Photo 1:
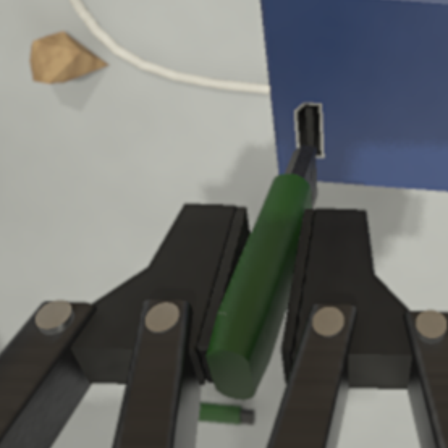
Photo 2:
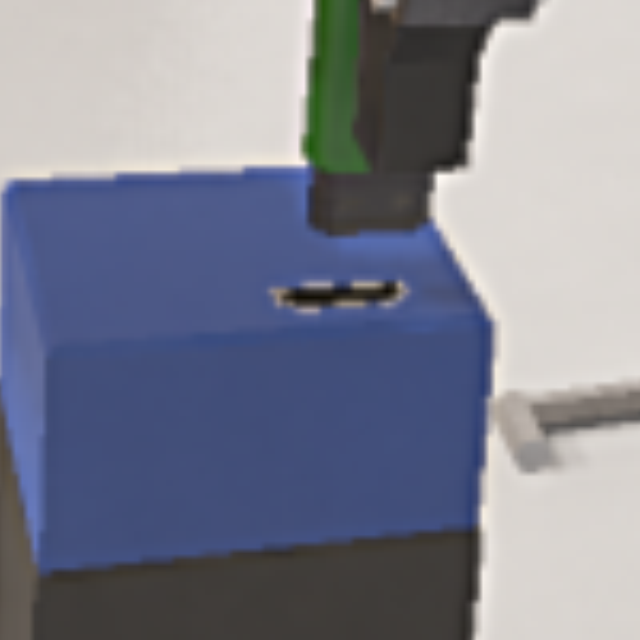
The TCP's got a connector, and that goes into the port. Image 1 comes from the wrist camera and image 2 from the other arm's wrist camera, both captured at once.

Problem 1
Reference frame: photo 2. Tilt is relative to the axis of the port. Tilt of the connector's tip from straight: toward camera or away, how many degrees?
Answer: Away, 4°
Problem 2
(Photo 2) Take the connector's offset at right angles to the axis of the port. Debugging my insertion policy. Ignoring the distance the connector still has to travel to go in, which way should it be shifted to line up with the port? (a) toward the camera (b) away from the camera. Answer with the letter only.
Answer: a
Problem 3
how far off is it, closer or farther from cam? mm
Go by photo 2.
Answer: farther, 1.5 mm
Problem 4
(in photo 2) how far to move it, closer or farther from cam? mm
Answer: closer, 1.5 mm
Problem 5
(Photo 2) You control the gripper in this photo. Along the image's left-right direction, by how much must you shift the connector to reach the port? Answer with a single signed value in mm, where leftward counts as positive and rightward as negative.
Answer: +2.7 mm
